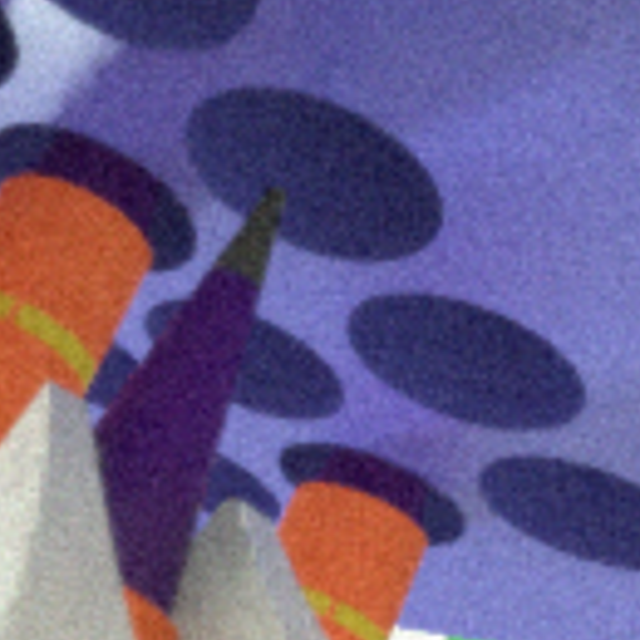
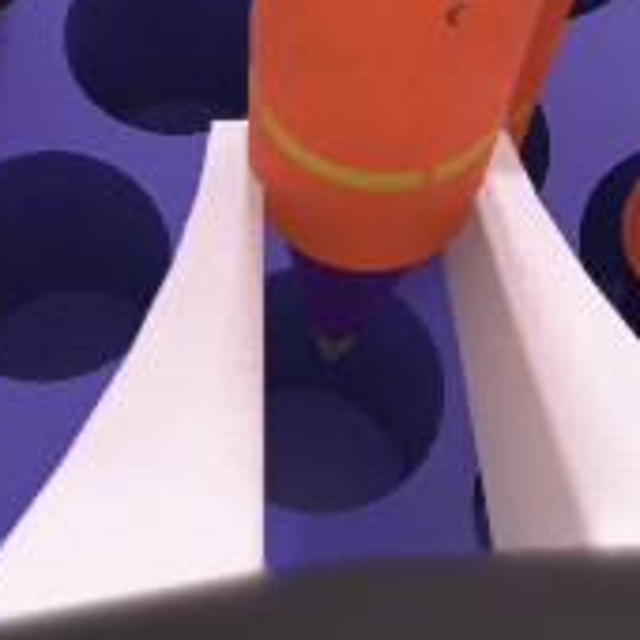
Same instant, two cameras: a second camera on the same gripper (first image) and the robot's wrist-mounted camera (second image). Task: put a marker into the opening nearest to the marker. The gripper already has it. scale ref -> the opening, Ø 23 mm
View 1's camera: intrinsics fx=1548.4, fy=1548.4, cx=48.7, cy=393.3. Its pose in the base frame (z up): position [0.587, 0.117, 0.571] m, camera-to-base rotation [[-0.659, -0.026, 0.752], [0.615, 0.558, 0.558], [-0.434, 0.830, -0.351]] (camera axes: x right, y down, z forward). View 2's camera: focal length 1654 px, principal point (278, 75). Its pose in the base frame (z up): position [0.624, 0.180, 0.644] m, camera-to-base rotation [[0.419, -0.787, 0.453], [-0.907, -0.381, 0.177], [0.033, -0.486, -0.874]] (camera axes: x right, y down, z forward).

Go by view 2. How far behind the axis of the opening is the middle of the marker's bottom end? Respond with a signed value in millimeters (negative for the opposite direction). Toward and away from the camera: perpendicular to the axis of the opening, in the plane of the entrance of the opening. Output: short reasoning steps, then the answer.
View 2: leading end at (331, 352), opening at (317, 385)
View 1: leading end at (277, 192), opening at (310, 179)
Let g be the gap along the axis, d the offset away from view 2's camera, and s the offset to the right in view 2
s ≈ 0.8 mm
In view 2 it looks 3.0 mm out along the axis: 0.32 g + 0.95 d - 0.01 s = 3.0
In view 1 it looks 2.1 mm out along the axis: 0.85 g + 0.47 d - 0.24 s = 2.1
Solving: g = 1.2 mm, d = 2.8 mm
=> 2.8
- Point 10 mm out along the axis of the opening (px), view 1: (264, 275)
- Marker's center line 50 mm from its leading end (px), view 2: (378, 84)
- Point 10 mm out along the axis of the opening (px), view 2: (323, 346)
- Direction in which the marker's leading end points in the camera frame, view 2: [-0.03, 0.48, 0.87]
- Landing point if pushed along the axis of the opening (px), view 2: (330, 356)
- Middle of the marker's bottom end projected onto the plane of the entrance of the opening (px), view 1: (282, 181)
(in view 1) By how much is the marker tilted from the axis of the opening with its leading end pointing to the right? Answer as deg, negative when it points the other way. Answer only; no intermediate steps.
0
